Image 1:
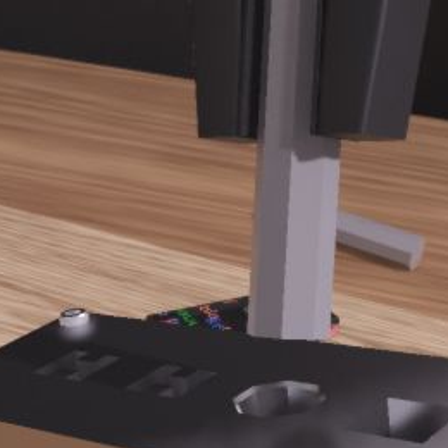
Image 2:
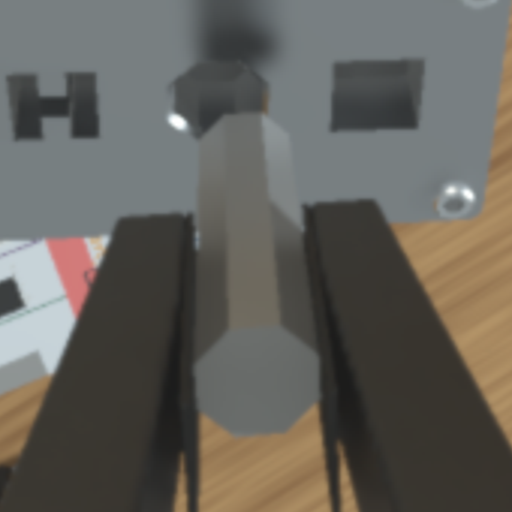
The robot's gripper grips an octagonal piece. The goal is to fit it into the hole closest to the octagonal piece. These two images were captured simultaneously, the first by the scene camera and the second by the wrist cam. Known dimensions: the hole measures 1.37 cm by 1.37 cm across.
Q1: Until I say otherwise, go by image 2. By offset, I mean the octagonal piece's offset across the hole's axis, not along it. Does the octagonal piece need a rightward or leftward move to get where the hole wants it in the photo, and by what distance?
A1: Leftward, 4 mm
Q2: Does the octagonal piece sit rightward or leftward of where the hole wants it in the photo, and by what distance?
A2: Rightward, 4 mm
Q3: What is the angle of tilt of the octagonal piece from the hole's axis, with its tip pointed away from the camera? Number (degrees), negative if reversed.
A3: +19
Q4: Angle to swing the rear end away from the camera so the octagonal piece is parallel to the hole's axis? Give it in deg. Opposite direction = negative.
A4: +19
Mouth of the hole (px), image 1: [278, 398]
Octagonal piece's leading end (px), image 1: [287, 336]
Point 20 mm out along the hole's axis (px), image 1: [265, 292]
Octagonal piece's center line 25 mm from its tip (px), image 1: [295, 189]
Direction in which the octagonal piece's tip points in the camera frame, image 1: [-0.04, 1.00, 0.09]
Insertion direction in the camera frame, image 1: [0.18, 0.93, 0.32]
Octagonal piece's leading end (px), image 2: [245, 155]
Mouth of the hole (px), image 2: [218, 101]
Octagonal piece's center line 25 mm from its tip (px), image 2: [249, 233]
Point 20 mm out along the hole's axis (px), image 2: [222, 193]
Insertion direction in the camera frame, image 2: [-0.13, -0.57, 0.81]
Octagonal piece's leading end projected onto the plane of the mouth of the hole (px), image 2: [241, 100]
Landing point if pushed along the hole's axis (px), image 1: [295, 401]
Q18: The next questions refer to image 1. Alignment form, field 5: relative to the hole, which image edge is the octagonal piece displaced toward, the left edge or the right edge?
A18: Right edge
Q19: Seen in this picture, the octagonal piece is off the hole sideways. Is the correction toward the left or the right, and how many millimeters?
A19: Toward the left, 3 mm
